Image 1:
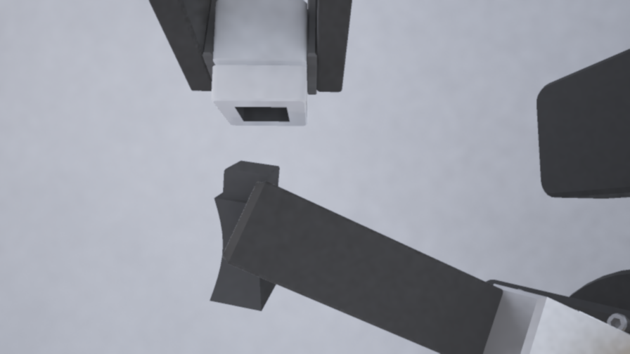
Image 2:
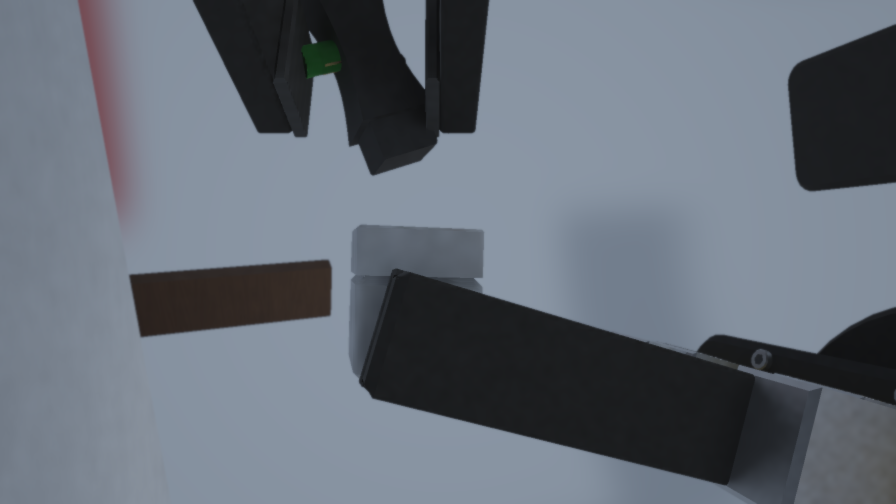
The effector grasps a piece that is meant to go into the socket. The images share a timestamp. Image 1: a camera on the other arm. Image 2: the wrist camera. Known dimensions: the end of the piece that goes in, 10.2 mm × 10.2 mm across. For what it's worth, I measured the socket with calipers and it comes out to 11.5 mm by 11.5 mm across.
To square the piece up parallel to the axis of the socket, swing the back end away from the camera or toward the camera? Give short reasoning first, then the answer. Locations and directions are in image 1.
If it were straight, the piece would be seen about 81° from end-on
It's seen about 104° from end-on
Its back end leans 104 - 81 = 23° away from the camera, so its tip points toward the camera
=> toward
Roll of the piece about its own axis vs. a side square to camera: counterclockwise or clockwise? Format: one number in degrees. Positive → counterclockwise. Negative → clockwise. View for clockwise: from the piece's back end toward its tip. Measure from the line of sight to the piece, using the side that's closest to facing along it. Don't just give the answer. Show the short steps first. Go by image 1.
Across its tip, its midline runs from [233, 164] to [273, 170]
Square to the camera, that would run from [232, 165] to [274, 168]
So it's rolled about 18° counterclockwise
=> 18
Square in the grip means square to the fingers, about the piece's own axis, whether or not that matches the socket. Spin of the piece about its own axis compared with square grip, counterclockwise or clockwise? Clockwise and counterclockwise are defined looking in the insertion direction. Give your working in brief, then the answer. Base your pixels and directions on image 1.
Across its tip, its midline runs from [233, 164] to [273, 170]
Square in the fingers, that would run from [232, 165] to [273, 168]
So it's rolled about 20° counterclockwise
=> counterclockwise
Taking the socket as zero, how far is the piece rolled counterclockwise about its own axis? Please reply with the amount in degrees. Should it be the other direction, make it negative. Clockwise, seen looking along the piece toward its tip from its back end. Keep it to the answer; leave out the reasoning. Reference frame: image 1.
9
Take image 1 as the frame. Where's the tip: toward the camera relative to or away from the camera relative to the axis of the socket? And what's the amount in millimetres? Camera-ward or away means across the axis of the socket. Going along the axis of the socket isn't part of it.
2.0 mm away
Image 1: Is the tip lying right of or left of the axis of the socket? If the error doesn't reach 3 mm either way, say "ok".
ok
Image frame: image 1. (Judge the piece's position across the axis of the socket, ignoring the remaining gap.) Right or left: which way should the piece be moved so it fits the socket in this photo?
right
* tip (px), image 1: [253, 167]
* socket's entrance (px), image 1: [263, 114]
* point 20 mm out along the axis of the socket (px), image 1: [261, 200]
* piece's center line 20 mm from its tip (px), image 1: [247, 246]
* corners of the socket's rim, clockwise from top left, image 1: [234, 106], [286, 107], [289, 121], [243, 121]
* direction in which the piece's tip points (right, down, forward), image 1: [0.10, -0.96, -0.25]
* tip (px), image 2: [404, 160]
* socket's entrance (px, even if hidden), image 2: [413, 229]
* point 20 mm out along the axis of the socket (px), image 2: [417, 113]
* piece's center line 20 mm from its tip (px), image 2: [362, 54]
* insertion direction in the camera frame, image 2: [-0.03, 1.00, -0.01]
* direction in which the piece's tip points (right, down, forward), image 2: [0.37, 0.93, -0.02]
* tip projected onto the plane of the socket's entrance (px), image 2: [402, 229]
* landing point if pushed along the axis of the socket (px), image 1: [254, 116]
